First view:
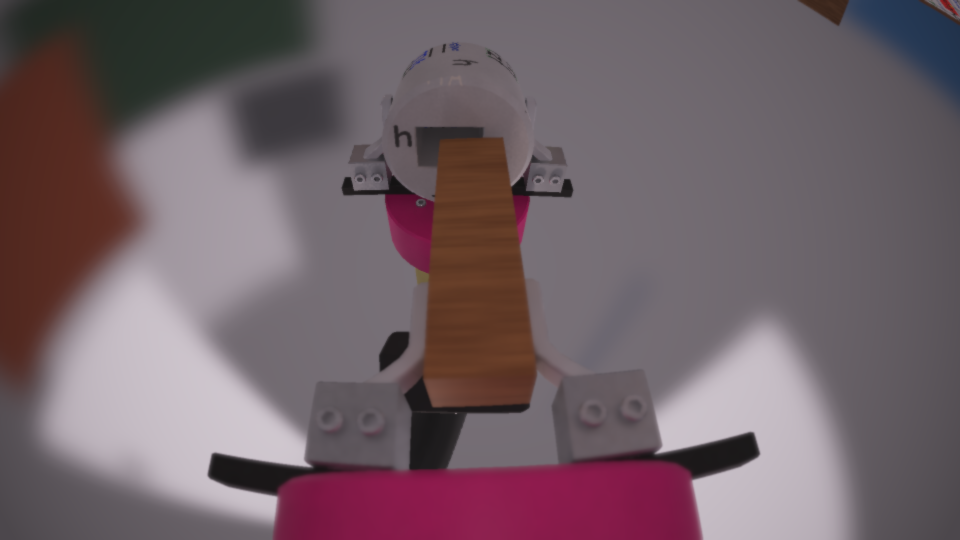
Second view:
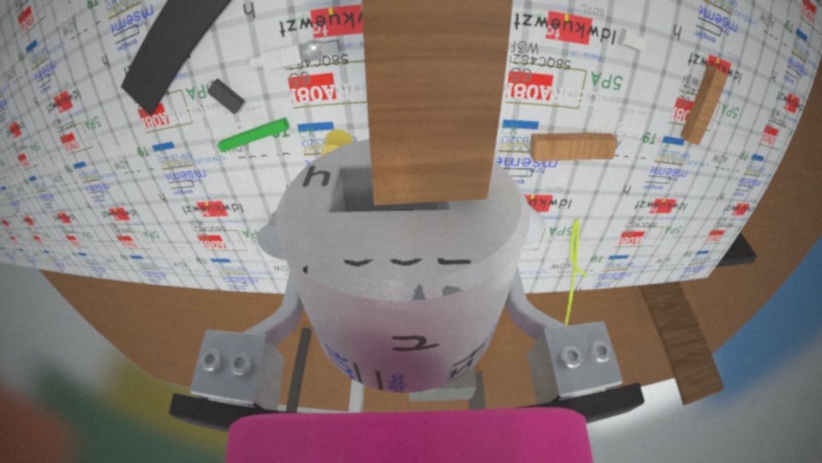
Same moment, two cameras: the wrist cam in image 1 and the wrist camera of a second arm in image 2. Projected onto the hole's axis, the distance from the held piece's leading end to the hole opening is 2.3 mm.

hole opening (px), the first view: [449, 148]
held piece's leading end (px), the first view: [472, 156]
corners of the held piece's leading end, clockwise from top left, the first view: [439, 139], [503, 137], [502, 172], [443, 174]
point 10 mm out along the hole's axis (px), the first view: [448, 163]
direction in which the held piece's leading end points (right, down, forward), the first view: [-0.03, -0.75, 0.66]
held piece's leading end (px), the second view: [426, 180]
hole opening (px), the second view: [388, 185]
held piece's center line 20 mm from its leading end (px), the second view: [429, 85]
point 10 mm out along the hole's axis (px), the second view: [386, 143]
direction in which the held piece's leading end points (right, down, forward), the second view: [0.00, 0.74, 0.67]
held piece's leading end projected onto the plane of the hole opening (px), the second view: [426, 189]
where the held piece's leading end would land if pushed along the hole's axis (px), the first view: [472, 152]
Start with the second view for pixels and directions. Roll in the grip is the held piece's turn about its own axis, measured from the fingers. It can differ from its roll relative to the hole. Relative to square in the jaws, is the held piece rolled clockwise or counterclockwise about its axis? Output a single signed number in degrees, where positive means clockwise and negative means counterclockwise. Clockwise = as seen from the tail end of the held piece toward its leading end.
0
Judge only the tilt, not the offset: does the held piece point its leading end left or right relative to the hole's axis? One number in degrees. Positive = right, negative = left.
0
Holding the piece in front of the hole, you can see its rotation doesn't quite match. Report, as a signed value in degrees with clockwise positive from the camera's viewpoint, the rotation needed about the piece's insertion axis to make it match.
+4 degrees
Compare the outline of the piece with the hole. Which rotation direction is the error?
Counterclockwise
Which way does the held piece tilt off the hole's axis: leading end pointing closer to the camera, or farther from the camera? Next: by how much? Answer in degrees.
0°
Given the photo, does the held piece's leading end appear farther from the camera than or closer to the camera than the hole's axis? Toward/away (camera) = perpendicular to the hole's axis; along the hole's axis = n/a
closer
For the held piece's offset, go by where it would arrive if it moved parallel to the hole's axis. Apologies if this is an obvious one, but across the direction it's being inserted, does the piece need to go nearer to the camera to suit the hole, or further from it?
further
